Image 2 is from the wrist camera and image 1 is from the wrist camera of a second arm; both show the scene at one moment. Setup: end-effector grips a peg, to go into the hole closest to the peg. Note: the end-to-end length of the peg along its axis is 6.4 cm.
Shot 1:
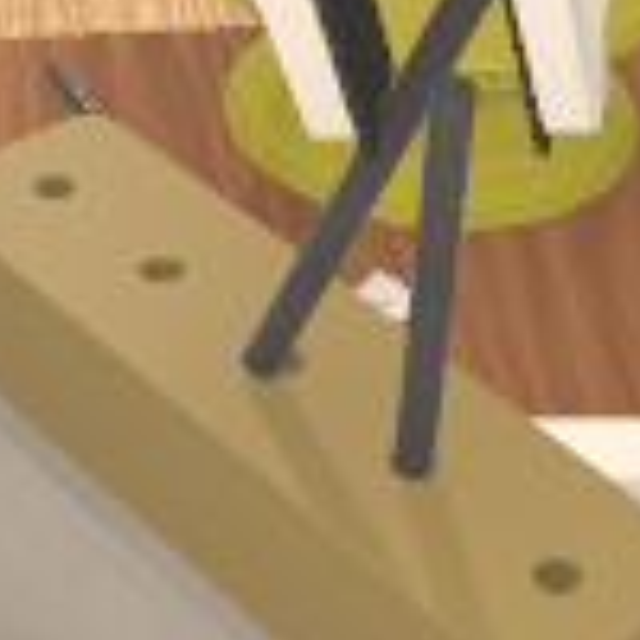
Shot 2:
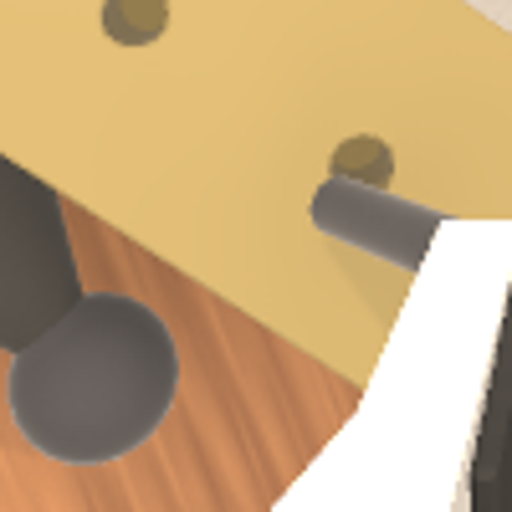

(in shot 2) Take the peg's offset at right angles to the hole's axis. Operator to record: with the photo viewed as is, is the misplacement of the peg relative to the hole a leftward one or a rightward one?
Leftward
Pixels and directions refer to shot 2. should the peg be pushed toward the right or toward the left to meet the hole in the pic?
toward the right
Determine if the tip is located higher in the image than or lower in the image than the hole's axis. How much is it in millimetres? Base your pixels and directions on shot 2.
Lower, 3 mm
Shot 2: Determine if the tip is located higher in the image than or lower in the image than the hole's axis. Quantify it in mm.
Lower, 3 mm
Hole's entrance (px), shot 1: [281, 360]
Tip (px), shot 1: [259, 365]
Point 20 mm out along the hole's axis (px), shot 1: [289, 219]
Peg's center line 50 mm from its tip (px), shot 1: [445, 35]
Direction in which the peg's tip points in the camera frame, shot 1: [-0.31, 0.62, 0.72]
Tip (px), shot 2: [337, 205]
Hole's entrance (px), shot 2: [362, 169]
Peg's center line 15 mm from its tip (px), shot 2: [416, 237]
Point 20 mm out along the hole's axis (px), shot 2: [376, 215]
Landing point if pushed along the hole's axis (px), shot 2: [336, 203]
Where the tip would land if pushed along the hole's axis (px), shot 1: [259, 371]
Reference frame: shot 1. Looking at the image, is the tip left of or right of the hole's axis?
Left
